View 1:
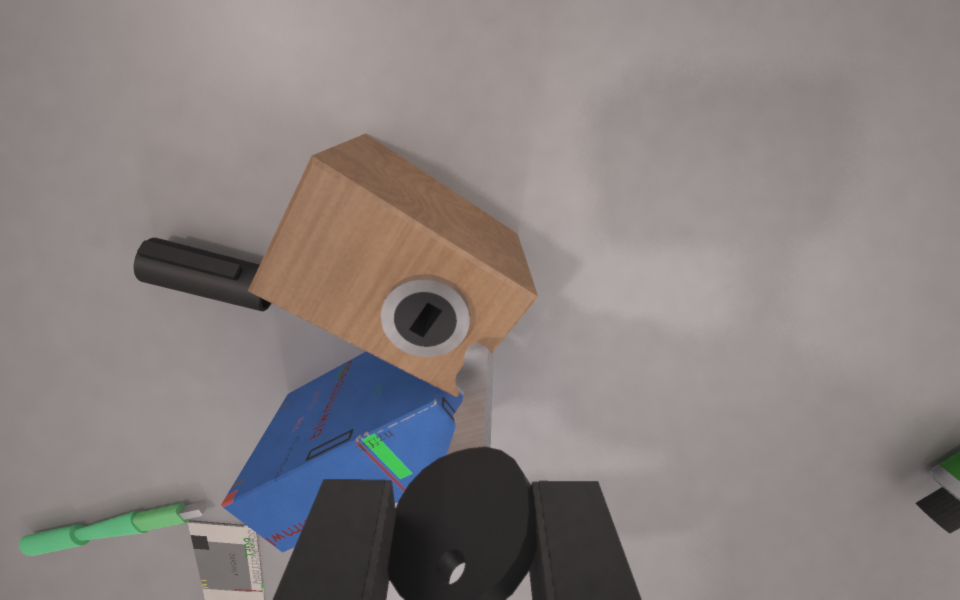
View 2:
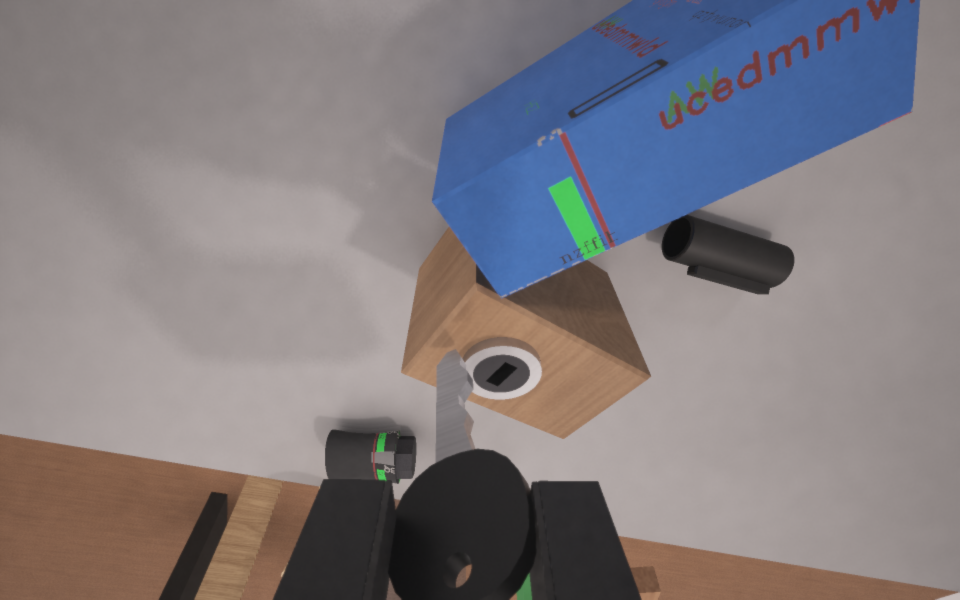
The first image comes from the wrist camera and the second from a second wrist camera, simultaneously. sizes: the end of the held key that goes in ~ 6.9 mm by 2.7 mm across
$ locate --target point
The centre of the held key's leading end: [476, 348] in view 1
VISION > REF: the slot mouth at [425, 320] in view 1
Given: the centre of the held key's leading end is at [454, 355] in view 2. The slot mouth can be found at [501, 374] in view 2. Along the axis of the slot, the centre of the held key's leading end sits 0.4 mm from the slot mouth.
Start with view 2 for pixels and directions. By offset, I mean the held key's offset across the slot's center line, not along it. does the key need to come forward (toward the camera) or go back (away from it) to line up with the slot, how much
back, 7 mm
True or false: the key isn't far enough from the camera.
True
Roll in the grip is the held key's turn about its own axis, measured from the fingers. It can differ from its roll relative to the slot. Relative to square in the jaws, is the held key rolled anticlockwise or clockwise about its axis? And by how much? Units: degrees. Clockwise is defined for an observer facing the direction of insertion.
anticlockwise, 27°
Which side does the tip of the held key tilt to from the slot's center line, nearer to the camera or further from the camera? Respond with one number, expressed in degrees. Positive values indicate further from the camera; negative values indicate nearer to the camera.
+7
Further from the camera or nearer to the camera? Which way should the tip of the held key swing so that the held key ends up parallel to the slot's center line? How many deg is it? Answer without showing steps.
nearer, 7°
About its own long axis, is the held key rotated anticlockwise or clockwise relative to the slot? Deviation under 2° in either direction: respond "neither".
clockwise
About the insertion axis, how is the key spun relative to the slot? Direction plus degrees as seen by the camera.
CW 32°
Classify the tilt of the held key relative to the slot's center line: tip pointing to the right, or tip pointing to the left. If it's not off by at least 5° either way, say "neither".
neither
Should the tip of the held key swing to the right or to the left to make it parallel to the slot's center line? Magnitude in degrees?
right, 4°
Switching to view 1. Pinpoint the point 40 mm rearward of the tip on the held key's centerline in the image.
[459, 544]
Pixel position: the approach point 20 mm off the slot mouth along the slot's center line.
[413, 380]
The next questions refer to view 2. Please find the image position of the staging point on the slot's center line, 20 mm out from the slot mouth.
[506, 456]
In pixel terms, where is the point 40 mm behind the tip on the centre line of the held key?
[462, 547]
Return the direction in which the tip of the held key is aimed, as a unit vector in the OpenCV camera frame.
[-0.08, -0.53, 0.84]
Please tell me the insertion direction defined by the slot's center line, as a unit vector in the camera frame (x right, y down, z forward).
[-0.01, -0.63, 0.77]
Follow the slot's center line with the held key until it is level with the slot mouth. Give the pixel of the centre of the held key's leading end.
[454, 353]
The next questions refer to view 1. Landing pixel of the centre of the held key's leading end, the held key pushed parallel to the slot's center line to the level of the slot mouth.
[476, 347]
